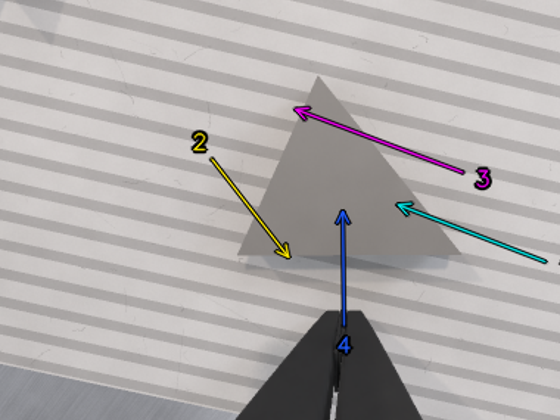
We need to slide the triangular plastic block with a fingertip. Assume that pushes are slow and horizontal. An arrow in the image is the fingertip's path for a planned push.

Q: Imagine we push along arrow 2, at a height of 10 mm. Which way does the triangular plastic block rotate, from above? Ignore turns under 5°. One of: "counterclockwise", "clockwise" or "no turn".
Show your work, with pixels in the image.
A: The push goes from [211, 159] to [288, 257].
In the image, it goes mostly down.
The center of mass is at [341, 193].
The push's line passes left of the center of mass.
Pushing down, left of the center of mass, turns it counterclockwise.
Answer: counterclockwise
